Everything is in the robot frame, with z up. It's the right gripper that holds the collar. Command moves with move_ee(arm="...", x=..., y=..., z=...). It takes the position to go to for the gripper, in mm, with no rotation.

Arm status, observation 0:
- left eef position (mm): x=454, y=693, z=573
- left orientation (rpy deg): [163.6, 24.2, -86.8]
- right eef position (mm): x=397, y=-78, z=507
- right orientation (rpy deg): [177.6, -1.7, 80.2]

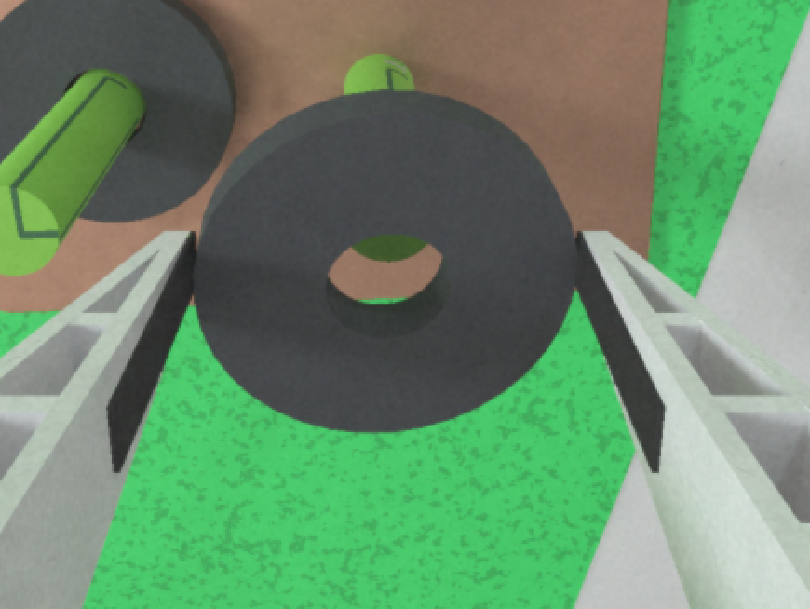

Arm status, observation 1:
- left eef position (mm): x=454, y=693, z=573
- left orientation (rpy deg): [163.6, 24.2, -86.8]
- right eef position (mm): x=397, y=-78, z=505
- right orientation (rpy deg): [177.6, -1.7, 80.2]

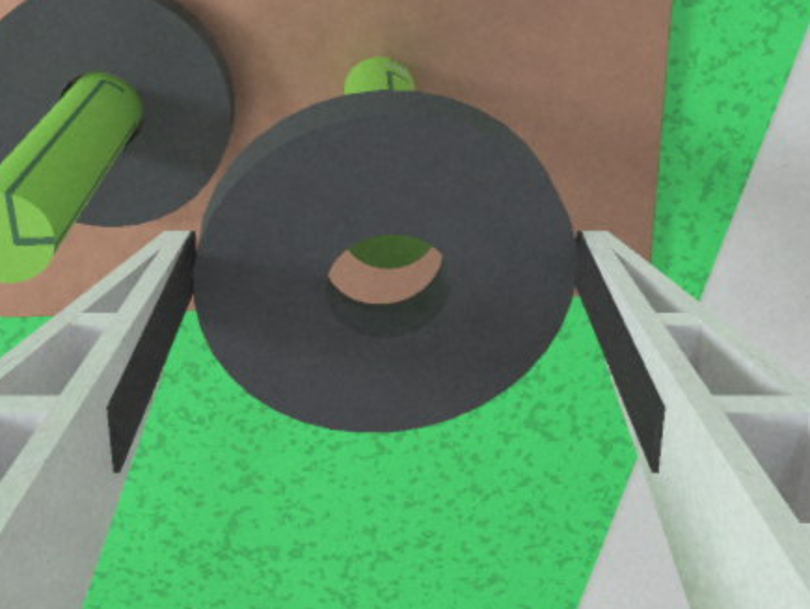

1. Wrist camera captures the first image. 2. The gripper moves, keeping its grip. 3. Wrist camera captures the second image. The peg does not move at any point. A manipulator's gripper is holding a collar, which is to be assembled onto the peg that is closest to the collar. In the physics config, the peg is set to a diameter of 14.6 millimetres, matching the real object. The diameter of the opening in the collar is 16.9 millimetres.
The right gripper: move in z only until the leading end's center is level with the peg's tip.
move_ee(arm="right", x=397, y=-78, z=500)
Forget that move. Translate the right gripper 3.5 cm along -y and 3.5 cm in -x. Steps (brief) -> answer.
Now at x=397, y=-78, z=505
Move by x=-35, y=-35, z=0
x: 397 - 35 = 362
y: -78 - 35 = -113
z: 505 + 0 = 505
So: move_ee(arm="right", x=362, y=-113, z=505)
